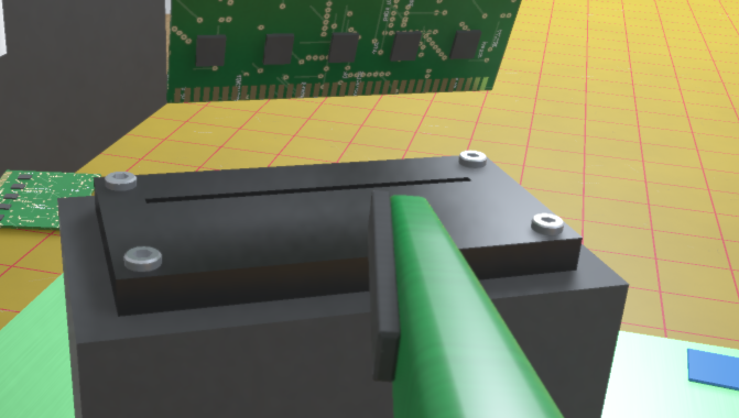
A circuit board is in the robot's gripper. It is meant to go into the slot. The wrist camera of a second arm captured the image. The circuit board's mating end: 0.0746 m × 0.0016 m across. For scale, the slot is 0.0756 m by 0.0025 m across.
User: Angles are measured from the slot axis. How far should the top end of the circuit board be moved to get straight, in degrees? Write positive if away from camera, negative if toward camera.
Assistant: +19°

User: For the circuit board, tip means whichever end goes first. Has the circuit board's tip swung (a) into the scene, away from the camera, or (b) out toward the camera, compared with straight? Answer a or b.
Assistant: a

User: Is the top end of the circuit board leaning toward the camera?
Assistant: Yes

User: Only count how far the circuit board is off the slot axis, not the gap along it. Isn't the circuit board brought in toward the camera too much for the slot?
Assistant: No

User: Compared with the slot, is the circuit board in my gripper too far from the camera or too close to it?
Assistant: It's too far from the camera.

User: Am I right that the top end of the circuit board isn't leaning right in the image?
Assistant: No

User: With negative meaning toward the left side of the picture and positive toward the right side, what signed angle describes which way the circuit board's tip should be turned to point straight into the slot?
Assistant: +6°

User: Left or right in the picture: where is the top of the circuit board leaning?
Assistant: Right

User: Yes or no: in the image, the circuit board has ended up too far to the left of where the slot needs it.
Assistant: No
